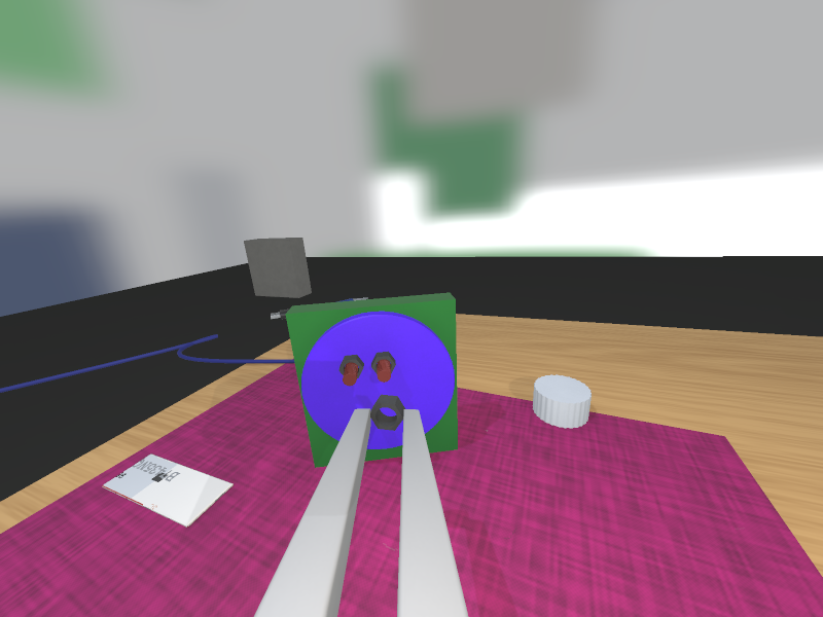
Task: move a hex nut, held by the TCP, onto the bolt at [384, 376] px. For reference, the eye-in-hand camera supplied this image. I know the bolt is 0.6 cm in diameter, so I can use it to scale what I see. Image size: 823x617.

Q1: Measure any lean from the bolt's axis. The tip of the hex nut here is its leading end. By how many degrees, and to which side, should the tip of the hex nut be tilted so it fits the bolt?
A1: 14° to the left
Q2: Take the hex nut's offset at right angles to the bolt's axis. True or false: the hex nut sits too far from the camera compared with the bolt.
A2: False
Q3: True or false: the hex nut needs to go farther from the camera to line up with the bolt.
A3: True
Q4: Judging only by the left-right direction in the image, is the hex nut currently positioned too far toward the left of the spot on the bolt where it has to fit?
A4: No
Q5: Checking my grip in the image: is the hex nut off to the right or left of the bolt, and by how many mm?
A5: Right, 1.4 mm
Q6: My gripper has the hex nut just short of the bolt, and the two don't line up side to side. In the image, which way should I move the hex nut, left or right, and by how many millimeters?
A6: Left, 1.4 mm
